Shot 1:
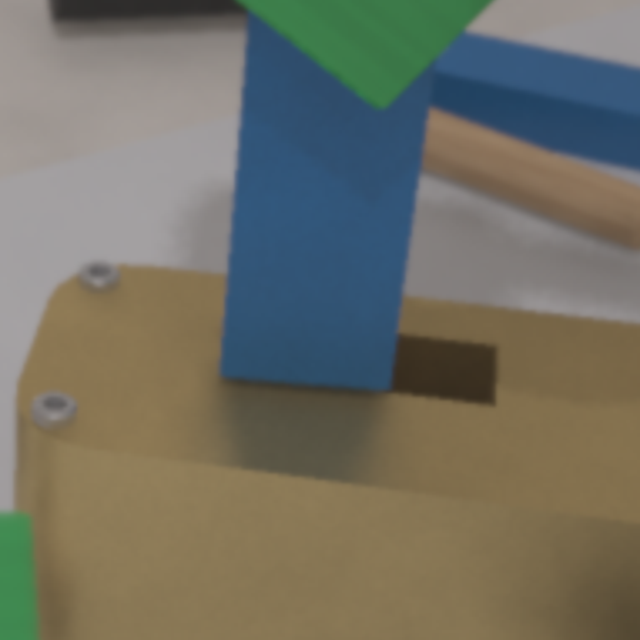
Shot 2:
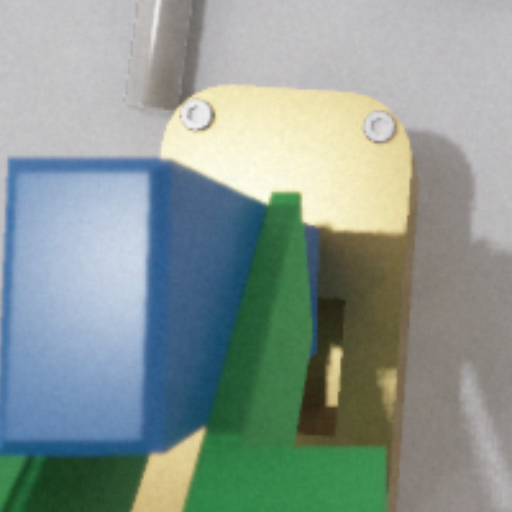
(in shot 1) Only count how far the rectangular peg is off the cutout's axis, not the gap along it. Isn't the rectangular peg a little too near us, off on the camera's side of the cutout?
Yes

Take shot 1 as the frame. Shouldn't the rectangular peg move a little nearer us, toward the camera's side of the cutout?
No

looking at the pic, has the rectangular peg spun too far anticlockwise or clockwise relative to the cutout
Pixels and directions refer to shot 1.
anticlockwise

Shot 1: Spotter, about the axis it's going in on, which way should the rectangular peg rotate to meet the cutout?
Clockwise

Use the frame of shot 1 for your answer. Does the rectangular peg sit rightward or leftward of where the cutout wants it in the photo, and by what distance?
Leftward, 11.7 mm
